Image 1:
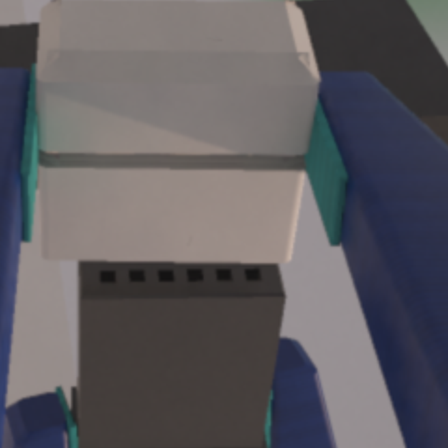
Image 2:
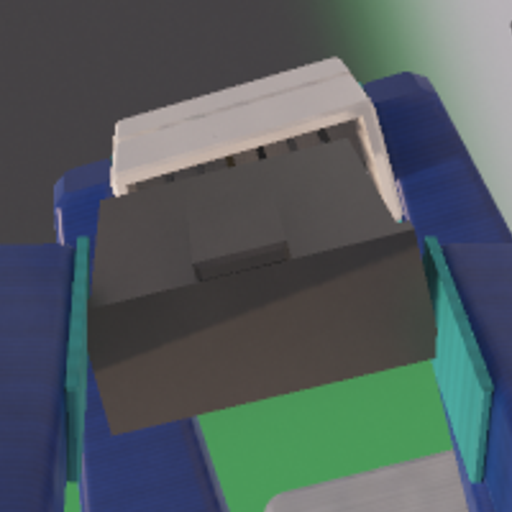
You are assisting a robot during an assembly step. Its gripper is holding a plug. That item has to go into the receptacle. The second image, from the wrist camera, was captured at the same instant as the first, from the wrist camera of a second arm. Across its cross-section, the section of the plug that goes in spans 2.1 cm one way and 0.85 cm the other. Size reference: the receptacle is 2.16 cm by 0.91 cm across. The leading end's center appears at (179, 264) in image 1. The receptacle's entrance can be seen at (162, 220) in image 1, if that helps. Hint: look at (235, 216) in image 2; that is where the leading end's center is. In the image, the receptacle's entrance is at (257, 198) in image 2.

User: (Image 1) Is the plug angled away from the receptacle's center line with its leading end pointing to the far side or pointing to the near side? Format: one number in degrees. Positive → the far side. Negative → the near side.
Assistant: 0
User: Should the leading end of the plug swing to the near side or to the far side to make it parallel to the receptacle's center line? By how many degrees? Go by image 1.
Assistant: 0°
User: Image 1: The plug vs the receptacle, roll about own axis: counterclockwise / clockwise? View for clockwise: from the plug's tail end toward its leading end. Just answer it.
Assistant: clockwise
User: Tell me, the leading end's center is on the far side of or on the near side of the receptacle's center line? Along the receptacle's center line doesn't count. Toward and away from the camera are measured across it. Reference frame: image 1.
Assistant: far side
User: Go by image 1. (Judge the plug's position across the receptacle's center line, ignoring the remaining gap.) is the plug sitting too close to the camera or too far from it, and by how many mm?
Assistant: too far from the camera, 1.5 mm
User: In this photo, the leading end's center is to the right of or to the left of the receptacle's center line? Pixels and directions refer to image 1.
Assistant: right
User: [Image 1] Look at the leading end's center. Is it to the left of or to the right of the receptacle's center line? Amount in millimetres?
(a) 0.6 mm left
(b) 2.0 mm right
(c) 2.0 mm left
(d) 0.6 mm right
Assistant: b
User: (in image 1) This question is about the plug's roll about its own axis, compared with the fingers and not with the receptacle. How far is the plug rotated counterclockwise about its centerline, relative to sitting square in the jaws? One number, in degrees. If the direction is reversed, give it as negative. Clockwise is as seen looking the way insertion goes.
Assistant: +14
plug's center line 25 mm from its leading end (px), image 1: (167, 411)
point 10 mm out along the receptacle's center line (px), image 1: (158, 288)
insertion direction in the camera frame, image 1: [0.00, -0.82, -0.57]
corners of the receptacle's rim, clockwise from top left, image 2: (125, 185), (362, 116), (388, 212), (154, 278)
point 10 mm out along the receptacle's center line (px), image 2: (266, 230)
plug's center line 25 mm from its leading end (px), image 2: (256, 317)
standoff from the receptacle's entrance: 7.6 mm
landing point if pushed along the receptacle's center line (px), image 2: (230, 192)
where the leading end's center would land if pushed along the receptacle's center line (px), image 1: (183, 212)
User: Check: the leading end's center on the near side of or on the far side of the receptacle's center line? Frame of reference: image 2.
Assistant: near side
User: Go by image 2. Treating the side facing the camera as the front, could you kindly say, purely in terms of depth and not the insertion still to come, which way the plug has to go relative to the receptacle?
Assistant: Toward the back
